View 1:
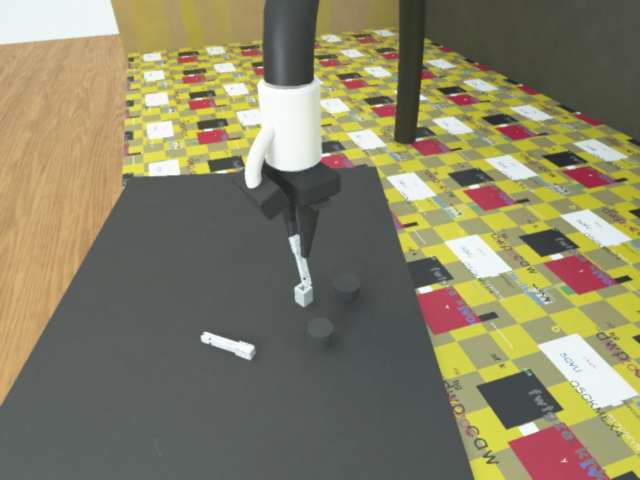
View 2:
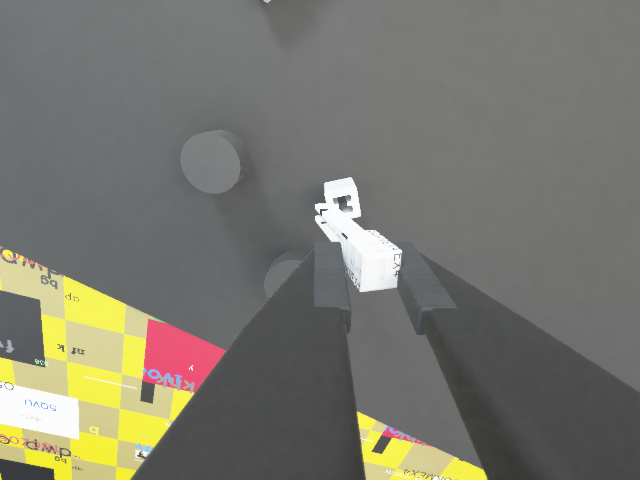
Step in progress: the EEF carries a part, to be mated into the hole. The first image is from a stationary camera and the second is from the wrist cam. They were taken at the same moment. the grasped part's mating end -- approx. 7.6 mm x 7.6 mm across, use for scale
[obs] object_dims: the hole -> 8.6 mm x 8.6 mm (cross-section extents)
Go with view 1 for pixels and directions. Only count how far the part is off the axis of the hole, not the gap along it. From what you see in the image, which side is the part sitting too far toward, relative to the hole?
The right
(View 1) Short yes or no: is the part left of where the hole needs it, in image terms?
No
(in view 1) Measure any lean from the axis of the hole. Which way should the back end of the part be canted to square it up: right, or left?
It should be canted right.
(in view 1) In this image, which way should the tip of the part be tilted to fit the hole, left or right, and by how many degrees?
Left, 9 degrees
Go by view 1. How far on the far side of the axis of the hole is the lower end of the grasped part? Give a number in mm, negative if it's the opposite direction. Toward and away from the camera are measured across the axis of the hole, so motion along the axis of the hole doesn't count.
-8.4
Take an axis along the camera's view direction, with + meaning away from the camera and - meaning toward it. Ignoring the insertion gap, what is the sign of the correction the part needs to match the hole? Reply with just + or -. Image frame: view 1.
+
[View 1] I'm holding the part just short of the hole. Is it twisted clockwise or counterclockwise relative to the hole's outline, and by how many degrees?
Clockwise, 12 degrees.
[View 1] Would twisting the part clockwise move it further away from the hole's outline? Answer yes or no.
Yes
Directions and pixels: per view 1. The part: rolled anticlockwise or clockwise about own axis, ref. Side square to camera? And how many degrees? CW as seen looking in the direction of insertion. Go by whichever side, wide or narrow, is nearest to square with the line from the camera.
Can't tell exactly from this view: probably between 8 deg anticlockwise and 61 deg anticlockwise. I'd look again from closer, or from another side.
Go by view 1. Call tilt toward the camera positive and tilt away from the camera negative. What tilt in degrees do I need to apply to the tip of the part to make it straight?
-10°
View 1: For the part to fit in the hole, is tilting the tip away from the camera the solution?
Yes
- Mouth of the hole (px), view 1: [303, 287]
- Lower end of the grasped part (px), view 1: [307, 284]
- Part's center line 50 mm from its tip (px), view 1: [297, 246]
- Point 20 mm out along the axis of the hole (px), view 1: [302, 274]
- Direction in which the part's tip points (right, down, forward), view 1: [0.19, 0.87, 0.45]
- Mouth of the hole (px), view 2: [343, 205]
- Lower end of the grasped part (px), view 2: [323, 211]
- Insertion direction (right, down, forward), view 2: [0.02, -0.40, 0.92]
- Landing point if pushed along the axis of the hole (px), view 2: [323, 203]
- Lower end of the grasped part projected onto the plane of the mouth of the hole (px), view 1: [307, 292]
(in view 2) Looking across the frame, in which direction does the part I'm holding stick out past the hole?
To the left.
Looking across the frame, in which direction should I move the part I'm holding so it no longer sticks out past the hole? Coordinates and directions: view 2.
To the right.
